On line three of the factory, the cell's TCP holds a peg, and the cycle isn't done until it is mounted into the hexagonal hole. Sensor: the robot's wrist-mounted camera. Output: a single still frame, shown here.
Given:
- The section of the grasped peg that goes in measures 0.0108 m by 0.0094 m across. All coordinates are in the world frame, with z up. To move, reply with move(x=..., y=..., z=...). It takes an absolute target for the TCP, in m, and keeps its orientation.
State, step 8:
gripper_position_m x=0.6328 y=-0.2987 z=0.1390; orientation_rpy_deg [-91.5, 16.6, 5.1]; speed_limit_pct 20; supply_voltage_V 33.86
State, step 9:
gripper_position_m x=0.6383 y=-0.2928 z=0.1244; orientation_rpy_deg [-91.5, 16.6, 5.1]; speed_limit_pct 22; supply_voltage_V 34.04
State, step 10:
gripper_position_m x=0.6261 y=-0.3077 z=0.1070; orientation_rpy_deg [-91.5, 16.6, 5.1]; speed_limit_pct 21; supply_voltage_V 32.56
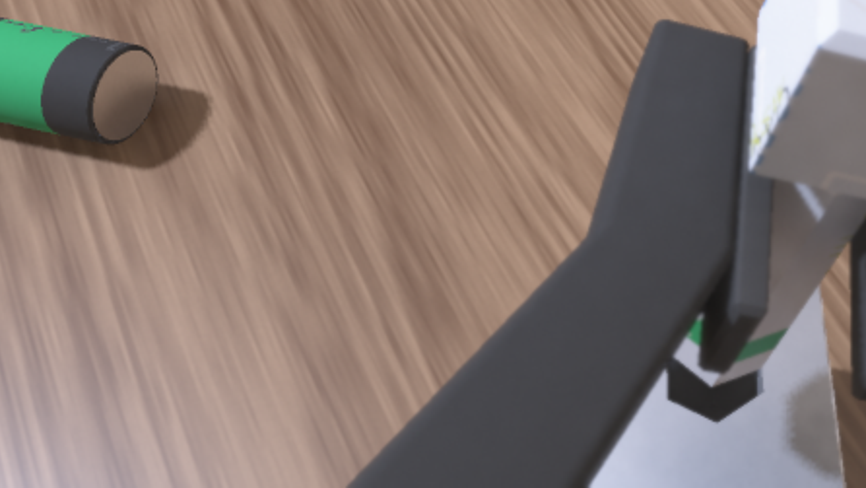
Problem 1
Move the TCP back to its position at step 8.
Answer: move(x=0.6328, y=-0.2987, z=0.1390)
